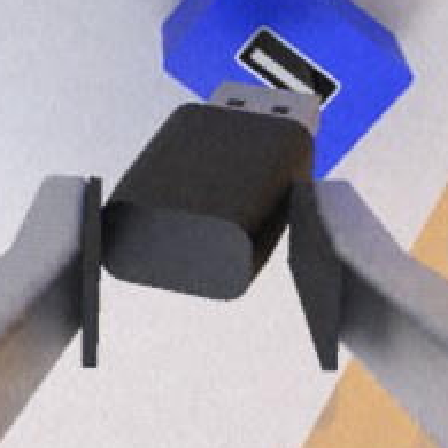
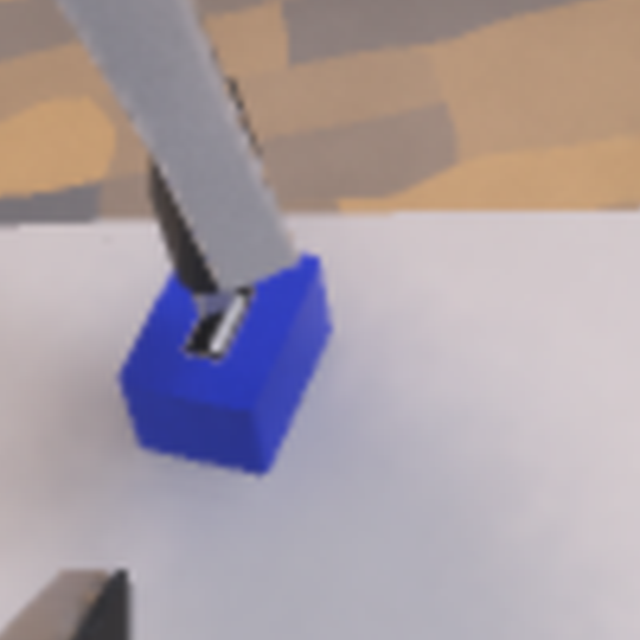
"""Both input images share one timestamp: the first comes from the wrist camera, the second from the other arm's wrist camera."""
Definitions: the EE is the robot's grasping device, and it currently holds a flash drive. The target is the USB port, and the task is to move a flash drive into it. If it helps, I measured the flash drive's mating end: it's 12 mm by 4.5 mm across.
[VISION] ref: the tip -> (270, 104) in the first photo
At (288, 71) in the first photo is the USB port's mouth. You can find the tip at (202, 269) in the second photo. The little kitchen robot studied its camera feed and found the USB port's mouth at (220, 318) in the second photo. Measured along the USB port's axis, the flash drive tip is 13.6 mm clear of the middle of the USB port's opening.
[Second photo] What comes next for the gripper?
Swing the flash drive's tail end 6° left and 20° to the far side, pivoting on its tip. Roll it 37° clockwise, as seen from its tail end. Move the flash drive 0.7 mm right and 3.4 mm to the far side. Then slide it straight in.
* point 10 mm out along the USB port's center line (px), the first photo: (295, 101)
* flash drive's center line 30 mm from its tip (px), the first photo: (191, 223)
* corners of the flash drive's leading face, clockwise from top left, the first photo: (222, 79), (321, 94), (319, 129), (221, 113)
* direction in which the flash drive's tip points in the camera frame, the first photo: [0.36, -0.47, 0.81]
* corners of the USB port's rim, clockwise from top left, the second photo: (220, 279), (255, 286), (220, 359), (184, 351)
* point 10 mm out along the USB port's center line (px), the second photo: (208, 267)
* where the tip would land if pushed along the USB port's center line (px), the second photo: (219, 339)
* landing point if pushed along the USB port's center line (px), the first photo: (262, 63)
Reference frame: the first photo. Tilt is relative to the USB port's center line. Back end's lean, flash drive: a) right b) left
b
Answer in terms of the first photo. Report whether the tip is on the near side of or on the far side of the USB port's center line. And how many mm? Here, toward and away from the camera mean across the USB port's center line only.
near side, 1.9 mm
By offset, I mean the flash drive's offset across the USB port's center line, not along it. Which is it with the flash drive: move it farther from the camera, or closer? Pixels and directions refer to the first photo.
Move it farther from the camera, 1.9 mm.
